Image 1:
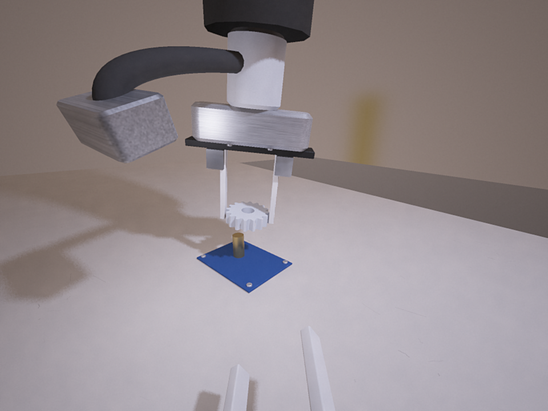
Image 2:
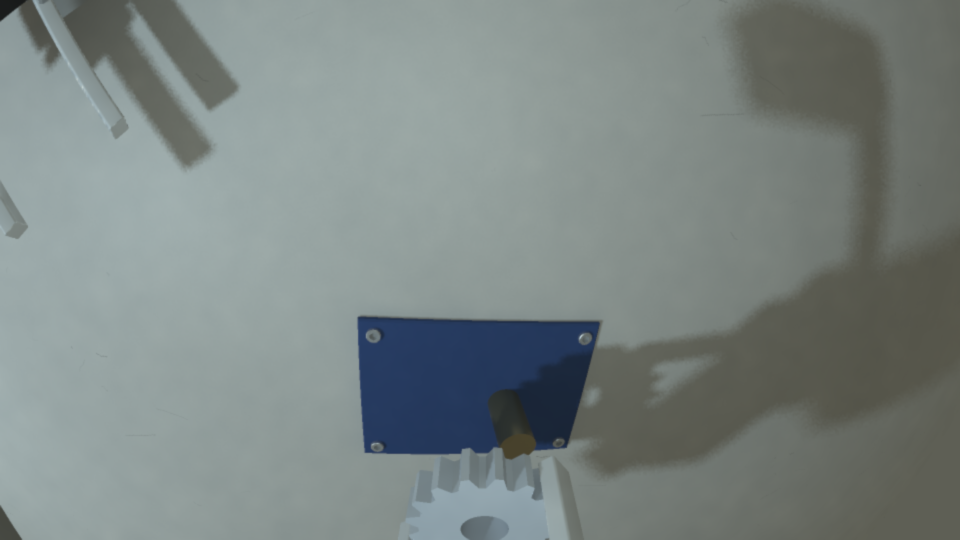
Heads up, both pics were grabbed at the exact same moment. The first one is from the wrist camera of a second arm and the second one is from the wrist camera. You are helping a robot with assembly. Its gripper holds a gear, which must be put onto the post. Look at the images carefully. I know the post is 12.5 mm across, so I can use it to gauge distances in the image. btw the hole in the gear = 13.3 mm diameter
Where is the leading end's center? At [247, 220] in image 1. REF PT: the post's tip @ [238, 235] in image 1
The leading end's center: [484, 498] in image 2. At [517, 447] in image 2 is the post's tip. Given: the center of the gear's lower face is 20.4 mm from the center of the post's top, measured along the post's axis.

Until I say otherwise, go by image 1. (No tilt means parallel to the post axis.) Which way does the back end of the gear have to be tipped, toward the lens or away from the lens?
Away from the lens
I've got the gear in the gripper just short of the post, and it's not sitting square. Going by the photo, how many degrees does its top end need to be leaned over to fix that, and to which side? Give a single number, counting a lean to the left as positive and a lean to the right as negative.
4°
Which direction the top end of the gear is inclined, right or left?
It is inclined to the right.
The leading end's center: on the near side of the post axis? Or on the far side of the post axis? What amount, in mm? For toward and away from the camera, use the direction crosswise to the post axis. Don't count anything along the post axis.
near side, 10.1 mm
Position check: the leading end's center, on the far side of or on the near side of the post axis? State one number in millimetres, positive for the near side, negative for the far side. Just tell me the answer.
10.1
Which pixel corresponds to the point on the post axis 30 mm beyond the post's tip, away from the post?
[236, 209]
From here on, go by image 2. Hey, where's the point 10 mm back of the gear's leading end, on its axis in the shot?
[484, 524]
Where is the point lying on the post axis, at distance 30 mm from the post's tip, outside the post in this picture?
[540, 516]
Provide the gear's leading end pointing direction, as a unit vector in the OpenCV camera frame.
[0.00, -0.31, 0.95]
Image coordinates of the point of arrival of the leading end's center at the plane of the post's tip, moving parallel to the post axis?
[474, 452]
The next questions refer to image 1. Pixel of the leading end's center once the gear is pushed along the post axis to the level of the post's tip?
[248, 238]
